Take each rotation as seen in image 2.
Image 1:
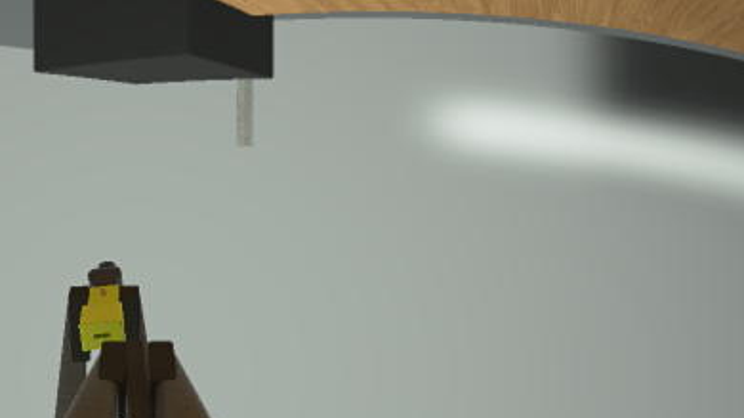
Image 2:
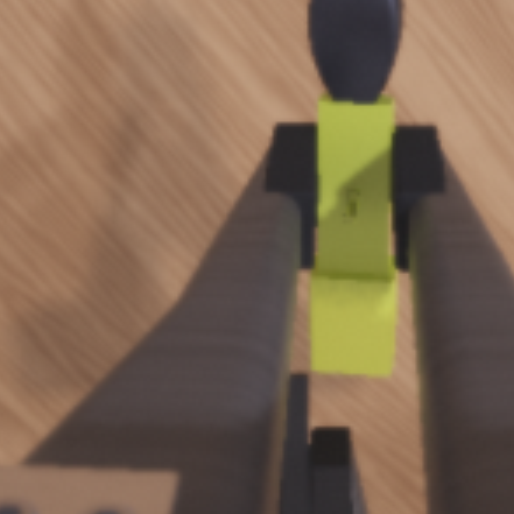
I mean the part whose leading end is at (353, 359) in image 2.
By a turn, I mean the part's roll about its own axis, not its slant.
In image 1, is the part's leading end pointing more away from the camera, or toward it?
Toward
